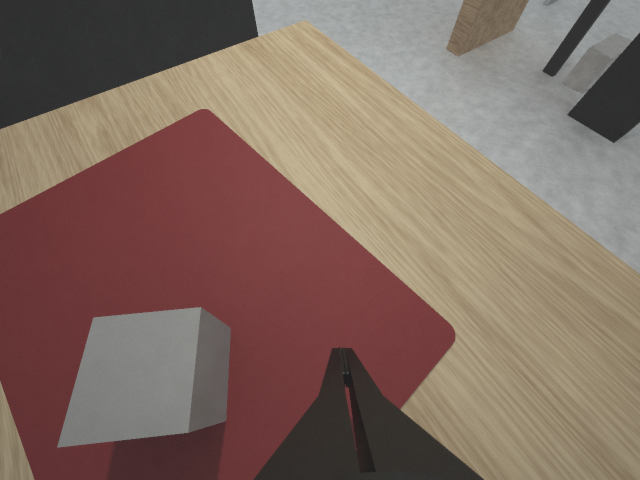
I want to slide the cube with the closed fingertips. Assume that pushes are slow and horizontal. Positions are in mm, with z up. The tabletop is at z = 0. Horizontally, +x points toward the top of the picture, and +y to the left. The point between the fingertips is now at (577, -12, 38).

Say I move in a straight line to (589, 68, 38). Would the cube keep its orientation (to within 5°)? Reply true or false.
false

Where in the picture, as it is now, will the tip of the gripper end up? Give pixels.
(192, 329)

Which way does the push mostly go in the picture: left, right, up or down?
left

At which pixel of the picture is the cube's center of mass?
(164, 373)

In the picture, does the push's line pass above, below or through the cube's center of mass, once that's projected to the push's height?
Above it

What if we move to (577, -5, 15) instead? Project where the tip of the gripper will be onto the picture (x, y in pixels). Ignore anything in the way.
(327, 357)
